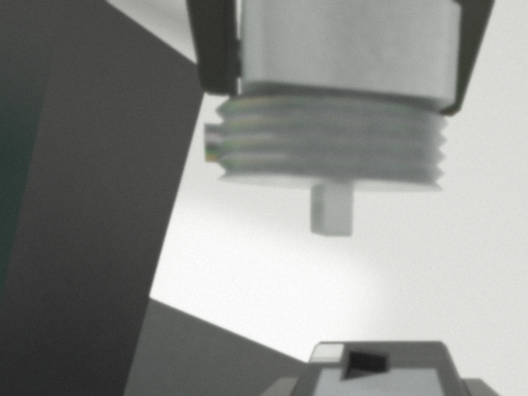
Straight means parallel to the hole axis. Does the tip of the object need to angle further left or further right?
Further right
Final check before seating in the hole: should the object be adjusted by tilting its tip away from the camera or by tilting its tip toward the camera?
It should be adjusted by tilting its tip 2° away from the camera.
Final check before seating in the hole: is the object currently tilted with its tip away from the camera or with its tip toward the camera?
It is tilted with its tip 2° toward the camera.
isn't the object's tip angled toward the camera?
yes
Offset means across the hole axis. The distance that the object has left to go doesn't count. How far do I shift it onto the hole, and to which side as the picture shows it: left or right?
6.1 mm to the right
